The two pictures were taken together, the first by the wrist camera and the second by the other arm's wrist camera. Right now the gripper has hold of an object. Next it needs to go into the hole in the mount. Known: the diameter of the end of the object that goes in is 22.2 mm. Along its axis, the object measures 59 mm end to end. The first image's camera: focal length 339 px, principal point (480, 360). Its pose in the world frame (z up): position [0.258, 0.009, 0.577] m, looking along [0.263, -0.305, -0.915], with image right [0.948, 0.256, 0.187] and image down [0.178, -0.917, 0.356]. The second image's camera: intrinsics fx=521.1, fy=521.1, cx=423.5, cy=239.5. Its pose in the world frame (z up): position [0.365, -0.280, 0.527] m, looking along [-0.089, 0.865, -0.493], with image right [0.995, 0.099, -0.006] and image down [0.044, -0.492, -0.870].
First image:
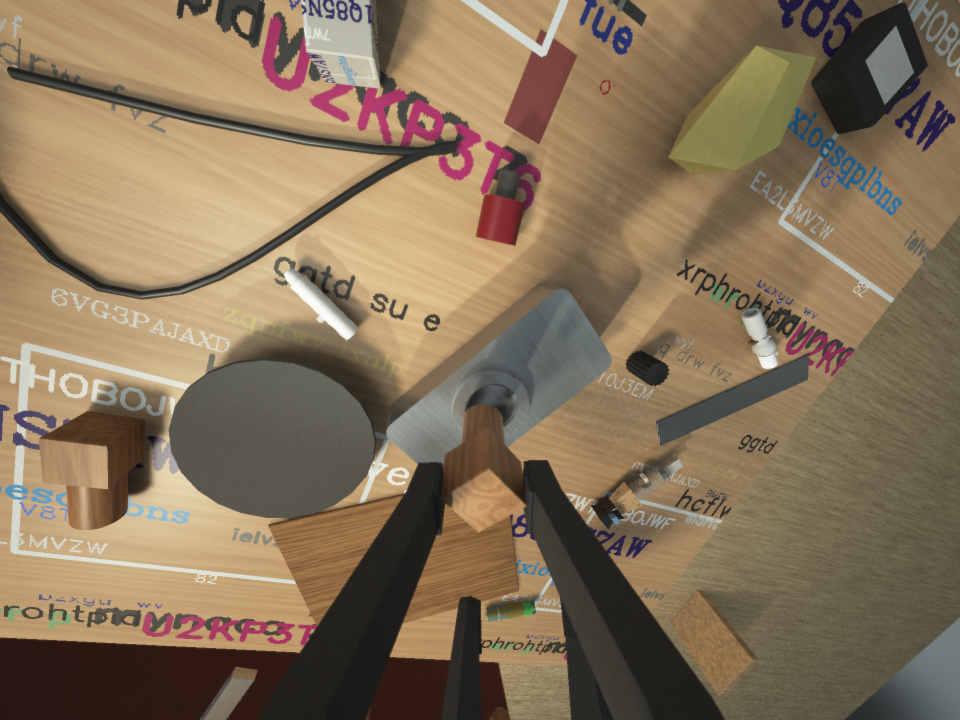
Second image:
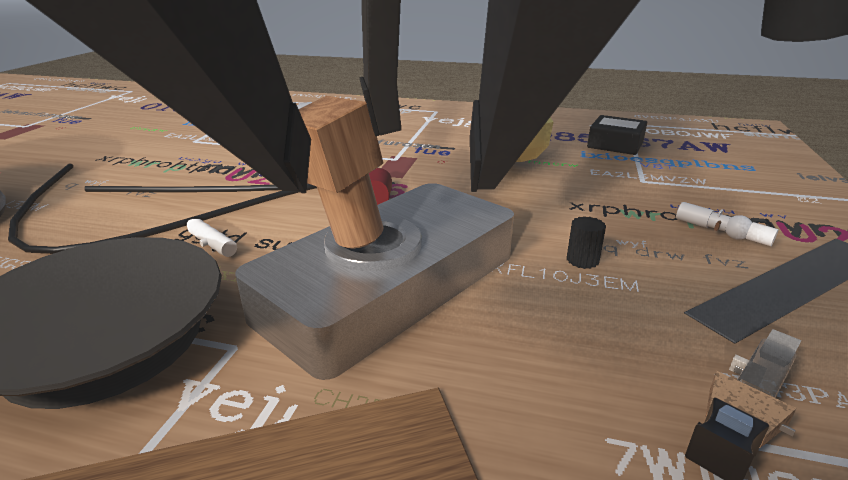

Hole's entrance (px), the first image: (491, 408)
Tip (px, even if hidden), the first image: (482, 418)
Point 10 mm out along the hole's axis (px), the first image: (495, 417)
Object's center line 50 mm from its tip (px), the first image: (483, 485)
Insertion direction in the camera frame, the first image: [-0.19, -0.36, 0.92]
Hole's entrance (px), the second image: (372, 236)
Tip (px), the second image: (360, 236)
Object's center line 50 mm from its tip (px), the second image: (328, 133)
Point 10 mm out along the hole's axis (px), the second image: (371, 216)
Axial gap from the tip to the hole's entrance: 3.1 mm
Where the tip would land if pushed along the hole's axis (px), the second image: (360, 242)
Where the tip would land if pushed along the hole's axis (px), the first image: (481, 416)
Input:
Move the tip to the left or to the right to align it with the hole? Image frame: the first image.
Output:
Right
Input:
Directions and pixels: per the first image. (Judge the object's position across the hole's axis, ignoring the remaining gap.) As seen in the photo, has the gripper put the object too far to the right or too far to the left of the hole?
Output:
It has put it too far to the left.
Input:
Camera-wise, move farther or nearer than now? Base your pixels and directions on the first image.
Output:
Nearer
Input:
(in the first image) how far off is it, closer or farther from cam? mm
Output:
farther, 2.2 mm
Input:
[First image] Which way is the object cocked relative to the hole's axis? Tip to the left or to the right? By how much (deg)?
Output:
Right, 11°
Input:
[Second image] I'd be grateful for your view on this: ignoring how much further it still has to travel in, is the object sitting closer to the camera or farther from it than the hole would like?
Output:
closer
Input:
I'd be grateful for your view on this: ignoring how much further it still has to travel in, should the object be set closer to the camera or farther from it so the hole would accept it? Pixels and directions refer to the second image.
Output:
farther
